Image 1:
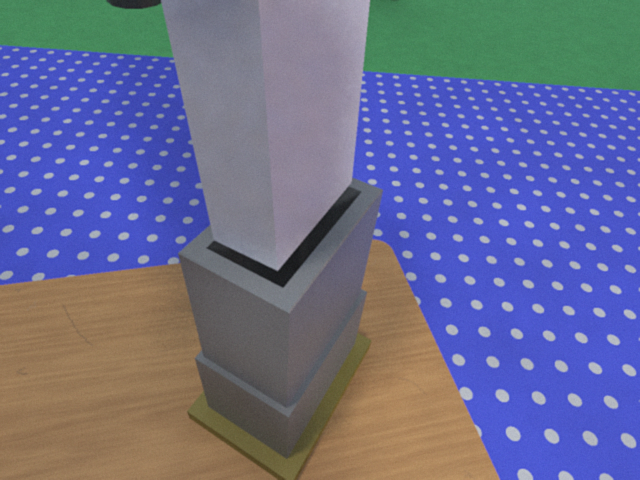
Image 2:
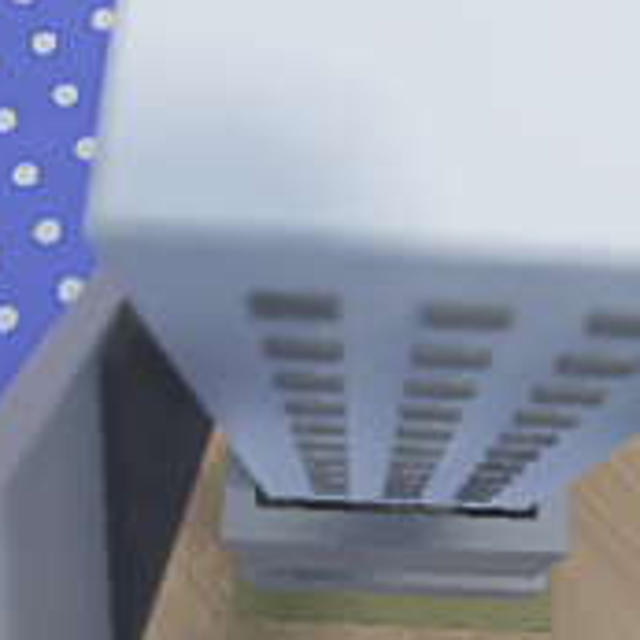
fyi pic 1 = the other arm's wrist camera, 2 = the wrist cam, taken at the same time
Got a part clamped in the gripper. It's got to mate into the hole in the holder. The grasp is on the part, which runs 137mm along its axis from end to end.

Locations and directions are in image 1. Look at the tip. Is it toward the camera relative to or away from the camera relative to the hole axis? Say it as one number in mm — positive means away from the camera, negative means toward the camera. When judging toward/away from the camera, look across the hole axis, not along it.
0
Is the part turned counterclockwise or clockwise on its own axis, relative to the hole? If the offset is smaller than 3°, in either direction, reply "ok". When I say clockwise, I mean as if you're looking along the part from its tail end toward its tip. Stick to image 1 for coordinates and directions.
ok
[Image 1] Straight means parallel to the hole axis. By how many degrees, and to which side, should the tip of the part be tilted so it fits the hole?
2° to the left
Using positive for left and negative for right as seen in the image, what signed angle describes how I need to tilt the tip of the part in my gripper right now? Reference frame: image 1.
2°
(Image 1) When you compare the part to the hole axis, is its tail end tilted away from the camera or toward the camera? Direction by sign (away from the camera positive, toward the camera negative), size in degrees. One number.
0
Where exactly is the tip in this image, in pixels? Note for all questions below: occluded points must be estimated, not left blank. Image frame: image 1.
(287, 211)
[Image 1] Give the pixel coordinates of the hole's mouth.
(290, 217)
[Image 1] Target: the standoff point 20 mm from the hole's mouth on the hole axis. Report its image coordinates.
(291, 155)
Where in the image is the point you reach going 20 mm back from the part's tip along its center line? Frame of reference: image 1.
(285, 147)
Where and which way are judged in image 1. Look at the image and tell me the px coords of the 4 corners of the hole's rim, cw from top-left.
(205, 248), (295, 164), (361, 191), (283, 288)
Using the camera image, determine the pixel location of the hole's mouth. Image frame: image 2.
(400, 435)
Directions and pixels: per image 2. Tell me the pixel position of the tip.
(401, 437)
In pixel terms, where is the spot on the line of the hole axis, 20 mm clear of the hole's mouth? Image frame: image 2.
(400, 410)
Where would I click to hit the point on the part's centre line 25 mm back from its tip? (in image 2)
(407, 412)
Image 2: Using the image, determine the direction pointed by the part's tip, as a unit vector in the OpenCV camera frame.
[-0.06, 0.36, 0.93]
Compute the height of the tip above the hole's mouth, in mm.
2
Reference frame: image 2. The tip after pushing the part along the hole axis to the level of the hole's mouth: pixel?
(401, 440)
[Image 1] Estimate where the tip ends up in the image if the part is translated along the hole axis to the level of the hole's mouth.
(287, 216)
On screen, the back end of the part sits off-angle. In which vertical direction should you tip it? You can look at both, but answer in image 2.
Up
